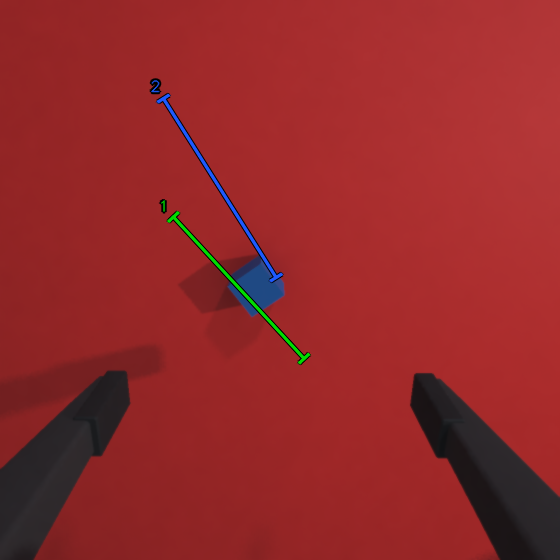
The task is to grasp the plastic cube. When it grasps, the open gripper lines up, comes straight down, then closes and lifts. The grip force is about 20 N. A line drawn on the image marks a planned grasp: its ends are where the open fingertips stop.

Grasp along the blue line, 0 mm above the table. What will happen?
A finger hits the plastic cube on the way in.
